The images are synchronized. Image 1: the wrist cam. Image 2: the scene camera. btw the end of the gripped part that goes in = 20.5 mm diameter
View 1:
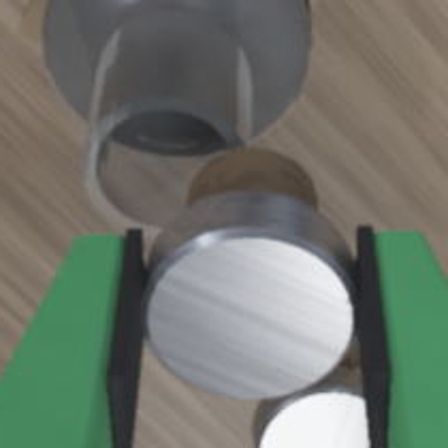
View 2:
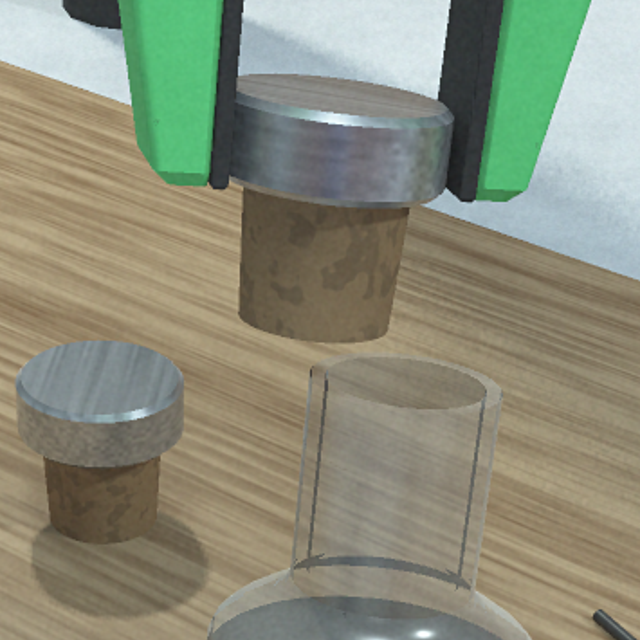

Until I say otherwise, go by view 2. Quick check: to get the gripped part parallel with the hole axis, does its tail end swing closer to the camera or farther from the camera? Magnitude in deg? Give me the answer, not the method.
0°
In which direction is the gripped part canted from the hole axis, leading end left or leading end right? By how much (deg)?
1° left
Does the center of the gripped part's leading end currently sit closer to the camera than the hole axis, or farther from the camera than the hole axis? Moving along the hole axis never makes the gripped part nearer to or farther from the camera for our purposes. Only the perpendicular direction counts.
closer
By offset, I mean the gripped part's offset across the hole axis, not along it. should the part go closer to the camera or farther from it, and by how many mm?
farther from the camera, 2.8 mm
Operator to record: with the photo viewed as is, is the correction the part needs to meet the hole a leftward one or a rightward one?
Rightward
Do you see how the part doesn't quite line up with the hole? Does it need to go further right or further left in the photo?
It needs to go further right.
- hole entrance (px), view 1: (165, 170)
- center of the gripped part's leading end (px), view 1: (252, 203)
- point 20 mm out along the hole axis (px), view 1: (158, 247)
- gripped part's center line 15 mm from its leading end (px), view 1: (251, 263)
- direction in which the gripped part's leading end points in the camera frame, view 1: [0.00, -0.58, 0.82]
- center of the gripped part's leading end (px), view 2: (313, 320)
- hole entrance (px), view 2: (406, 382)
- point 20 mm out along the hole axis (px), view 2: (424, 230)
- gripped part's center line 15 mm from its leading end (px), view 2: (326, 203)
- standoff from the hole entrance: 7.6 mm
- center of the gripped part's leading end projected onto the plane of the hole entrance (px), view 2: (307, 377)
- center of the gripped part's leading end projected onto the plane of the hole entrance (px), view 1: (252, 175)
